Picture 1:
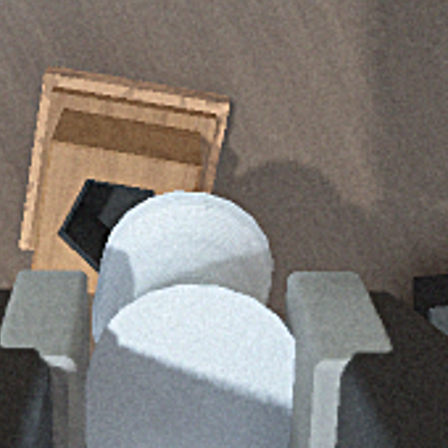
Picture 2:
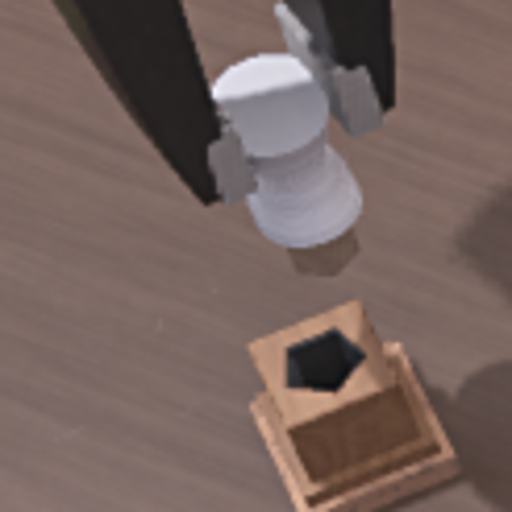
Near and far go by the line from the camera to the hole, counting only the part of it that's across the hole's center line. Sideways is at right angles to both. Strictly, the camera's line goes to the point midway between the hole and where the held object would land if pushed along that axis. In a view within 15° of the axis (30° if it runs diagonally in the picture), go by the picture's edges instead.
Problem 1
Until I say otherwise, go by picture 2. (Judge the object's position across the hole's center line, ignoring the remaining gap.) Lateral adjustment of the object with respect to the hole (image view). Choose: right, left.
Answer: Left
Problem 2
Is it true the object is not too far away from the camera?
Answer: No
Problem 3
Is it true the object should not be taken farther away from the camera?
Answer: Yes
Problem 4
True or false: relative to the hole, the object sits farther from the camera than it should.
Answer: True
